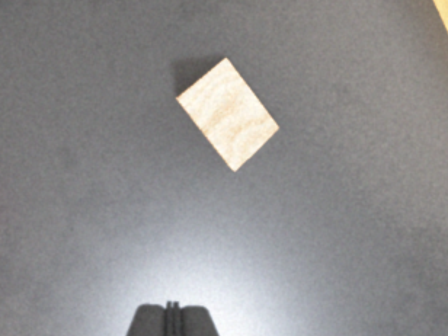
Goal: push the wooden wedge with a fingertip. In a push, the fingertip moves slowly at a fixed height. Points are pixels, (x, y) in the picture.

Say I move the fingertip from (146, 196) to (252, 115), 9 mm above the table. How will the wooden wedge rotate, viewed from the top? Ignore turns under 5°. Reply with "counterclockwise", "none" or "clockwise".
counterclockwise
